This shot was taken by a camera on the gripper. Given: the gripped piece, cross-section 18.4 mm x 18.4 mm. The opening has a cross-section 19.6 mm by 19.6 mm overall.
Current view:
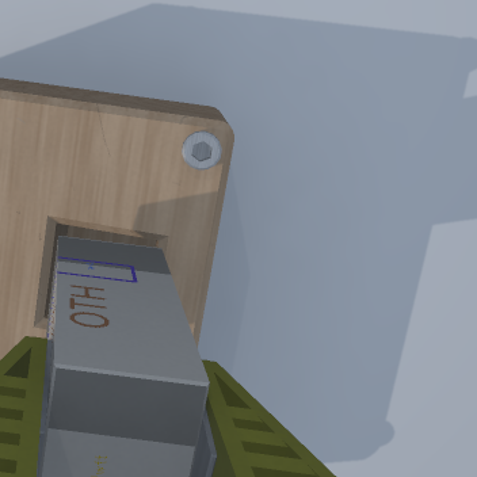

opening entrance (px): (98, 283)
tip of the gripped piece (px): (102, 288)
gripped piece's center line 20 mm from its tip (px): (109, 345)
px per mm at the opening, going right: 5.3
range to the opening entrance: 13.2 cm
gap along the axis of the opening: 6.0 mm
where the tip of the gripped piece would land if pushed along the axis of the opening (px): (105, 277)
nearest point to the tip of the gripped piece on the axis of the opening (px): (95, 294)
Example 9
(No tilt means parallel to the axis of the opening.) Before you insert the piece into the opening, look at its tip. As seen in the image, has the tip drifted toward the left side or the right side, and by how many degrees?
The left side, 9 degrees
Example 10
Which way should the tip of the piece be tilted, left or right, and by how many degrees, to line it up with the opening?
Right, 9 degrees
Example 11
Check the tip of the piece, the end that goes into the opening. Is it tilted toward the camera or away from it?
Toward the camera
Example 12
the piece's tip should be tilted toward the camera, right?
no
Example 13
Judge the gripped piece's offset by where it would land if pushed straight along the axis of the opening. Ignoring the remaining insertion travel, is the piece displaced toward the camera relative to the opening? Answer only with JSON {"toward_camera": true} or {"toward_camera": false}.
{"toward_camera": true}
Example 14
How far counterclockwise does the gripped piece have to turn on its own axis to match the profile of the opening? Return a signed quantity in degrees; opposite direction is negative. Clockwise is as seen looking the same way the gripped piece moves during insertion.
0
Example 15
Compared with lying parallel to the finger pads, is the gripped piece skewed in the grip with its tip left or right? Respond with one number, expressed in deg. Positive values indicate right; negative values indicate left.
-1
